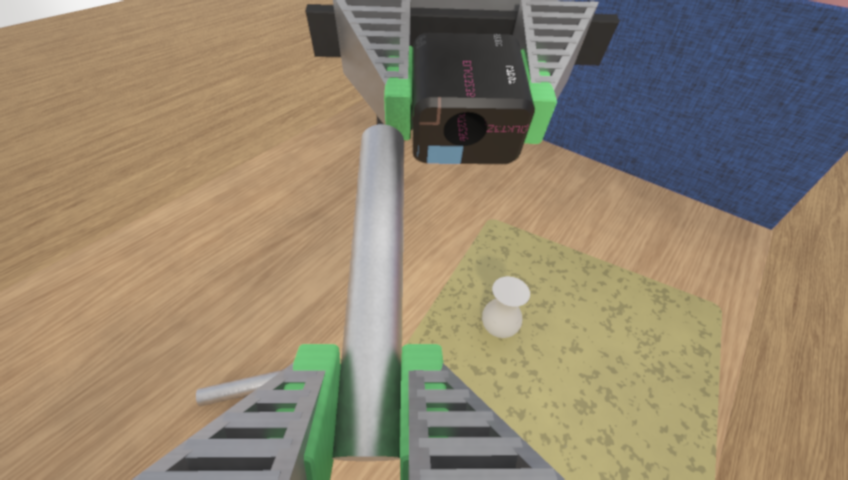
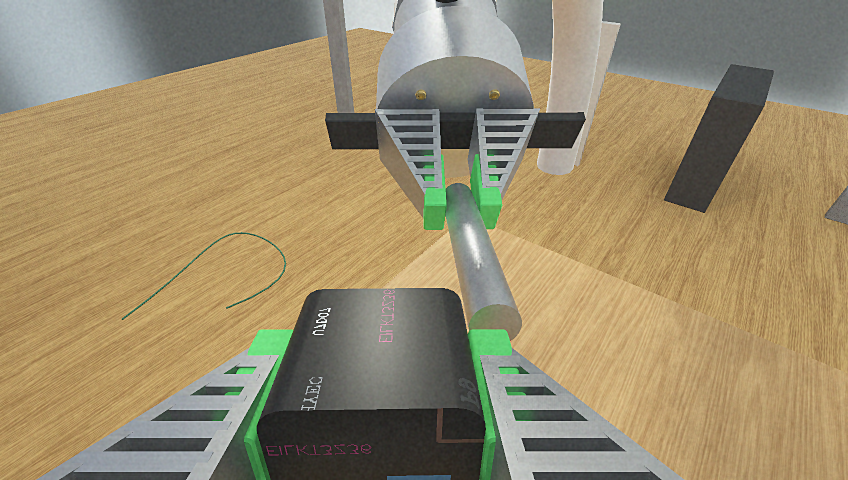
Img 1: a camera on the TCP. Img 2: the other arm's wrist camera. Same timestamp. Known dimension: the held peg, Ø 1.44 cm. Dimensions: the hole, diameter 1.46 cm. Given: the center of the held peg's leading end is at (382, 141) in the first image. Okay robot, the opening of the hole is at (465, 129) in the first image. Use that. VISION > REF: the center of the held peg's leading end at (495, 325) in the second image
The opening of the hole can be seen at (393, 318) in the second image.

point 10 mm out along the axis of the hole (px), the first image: (467, 151)
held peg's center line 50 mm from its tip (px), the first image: (376, 273)
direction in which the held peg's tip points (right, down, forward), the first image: [-0.01, -0.85, 0.52]
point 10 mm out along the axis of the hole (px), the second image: (394, 295)
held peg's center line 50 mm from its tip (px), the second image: (469, 240)
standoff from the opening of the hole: 1.6 mm
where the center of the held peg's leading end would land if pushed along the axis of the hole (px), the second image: (496, 329)
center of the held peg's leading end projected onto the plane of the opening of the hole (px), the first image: (383, 138)
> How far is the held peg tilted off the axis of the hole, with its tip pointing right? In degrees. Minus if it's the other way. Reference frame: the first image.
0.0
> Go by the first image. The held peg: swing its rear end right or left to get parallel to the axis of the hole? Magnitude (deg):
0.0°
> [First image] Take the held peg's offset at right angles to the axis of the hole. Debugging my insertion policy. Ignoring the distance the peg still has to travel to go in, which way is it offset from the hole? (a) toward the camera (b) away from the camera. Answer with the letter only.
b
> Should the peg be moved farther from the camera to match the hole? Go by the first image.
No
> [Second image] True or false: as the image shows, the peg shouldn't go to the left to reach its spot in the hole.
False
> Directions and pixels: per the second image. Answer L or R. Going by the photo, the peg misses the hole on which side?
R
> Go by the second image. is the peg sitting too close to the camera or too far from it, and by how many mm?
too far from the camera, 7.8 mm
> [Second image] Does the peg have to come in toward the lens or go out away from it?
in
